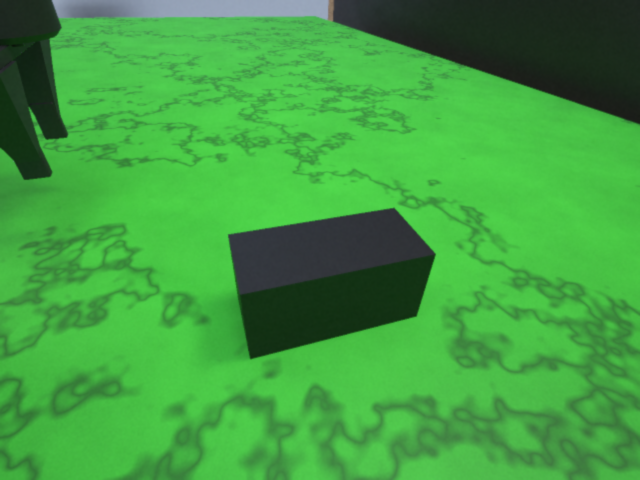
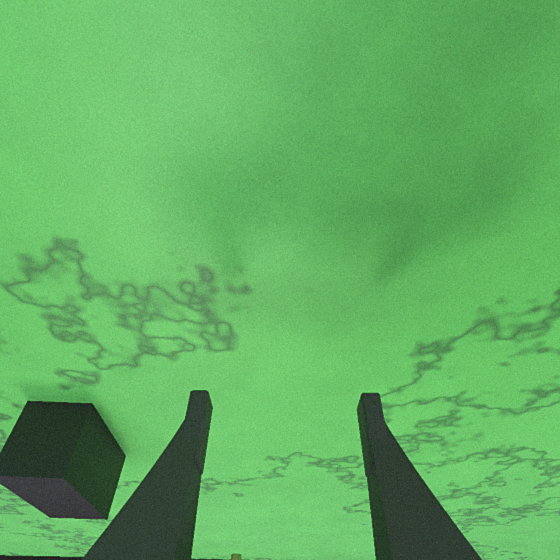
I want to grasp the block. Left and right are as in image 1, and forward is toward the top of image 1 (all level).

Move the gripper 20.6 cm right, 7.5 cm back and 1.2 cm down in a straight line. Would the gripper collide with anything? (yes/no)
yes
